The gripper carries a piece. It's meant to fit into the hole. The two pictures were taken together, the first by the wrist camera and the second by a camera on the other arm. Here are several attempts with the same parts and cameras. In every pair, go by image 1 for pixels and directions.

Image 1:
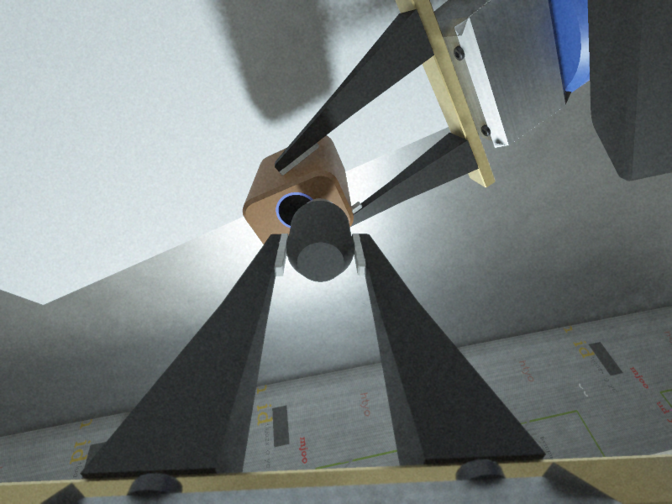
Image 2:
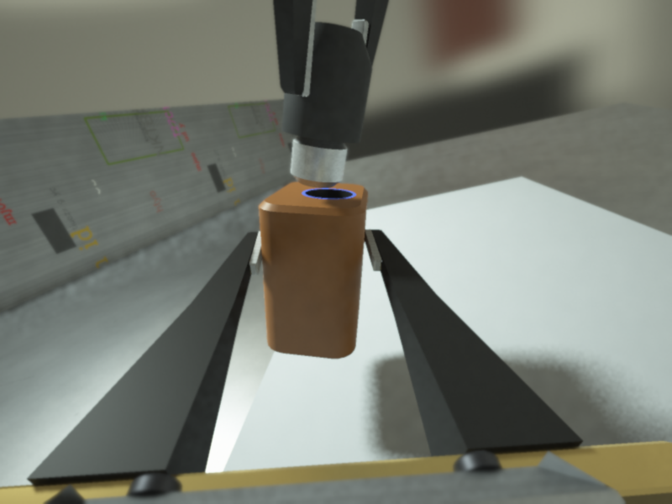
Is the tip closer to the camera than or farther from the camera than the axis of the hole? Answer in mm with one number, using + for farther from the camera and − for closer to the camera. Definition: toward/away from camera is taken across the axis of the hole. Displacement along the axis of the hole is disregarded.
-2.3
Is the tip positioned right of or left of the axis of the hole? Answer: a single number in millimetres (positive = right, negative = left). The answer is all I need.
10.0
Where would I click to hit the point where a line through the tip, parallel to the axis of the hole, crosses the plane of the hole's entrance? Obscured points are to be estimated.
[320, 208]
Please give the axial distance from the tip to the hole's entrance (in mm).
5.0

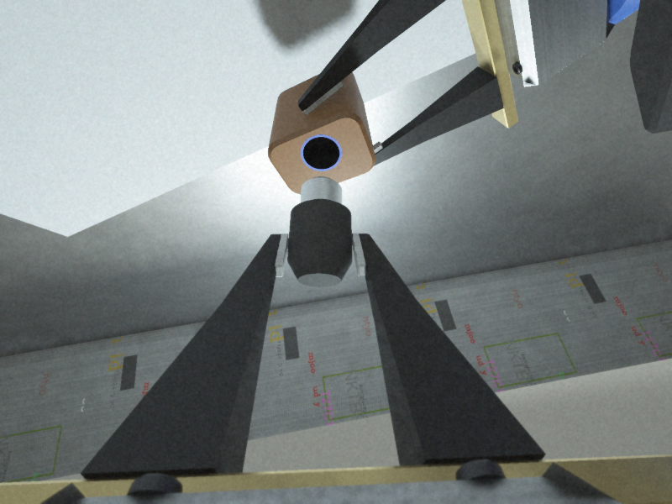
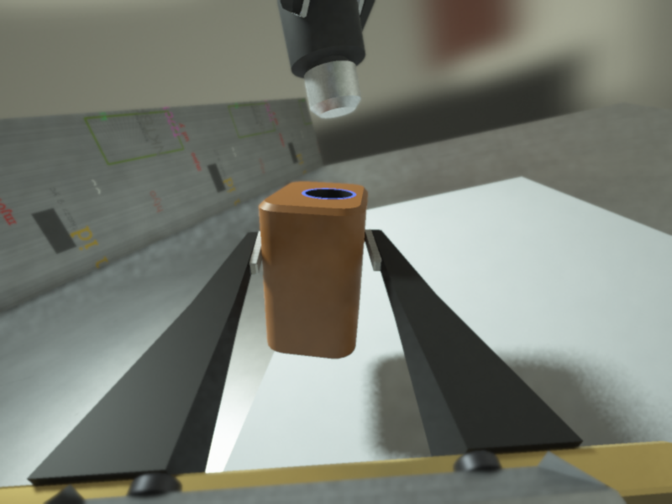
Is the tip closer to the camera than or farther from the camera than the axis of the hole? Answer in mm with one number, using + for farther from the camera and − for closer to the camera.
-2.2
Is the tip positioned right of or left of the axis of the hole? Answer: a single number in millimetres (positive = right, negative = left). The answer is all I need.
0.0
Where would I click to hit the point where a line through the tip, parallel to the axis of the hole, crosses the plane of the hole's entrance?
[321, 149]
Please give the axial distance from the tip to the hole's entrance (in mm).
25.5
